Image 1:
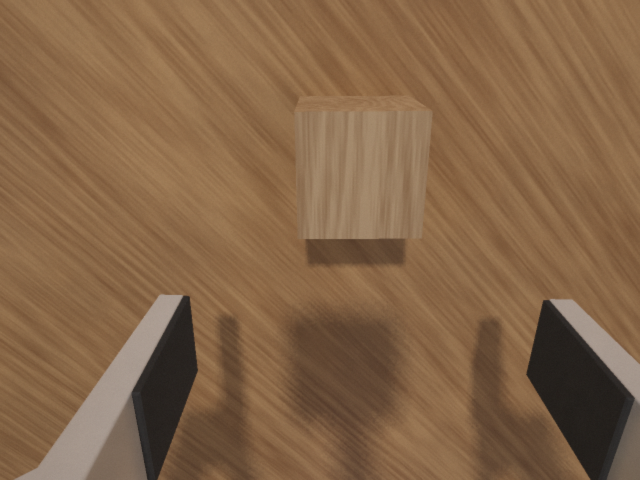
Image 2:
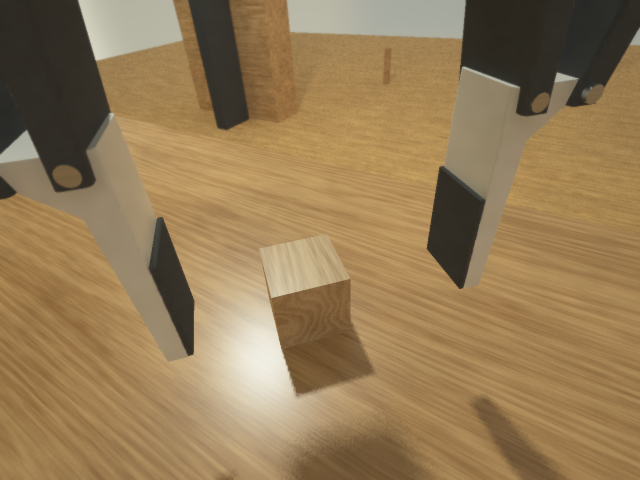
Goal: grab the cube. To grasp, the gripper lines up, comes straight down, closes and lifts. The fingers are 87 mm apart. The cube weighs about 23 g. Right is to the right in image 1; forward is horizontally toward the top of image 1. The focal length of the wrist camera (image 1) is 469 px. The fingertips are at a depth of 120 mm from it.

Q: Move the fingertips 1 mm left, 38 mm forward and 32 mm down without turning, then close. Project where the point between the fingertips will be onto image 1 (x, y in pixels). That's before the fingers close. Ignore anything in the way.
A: (356, 160)

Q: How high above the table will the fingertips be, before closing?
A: 18 mm

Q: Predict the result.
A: It's held firmly, and lifts cleanly.
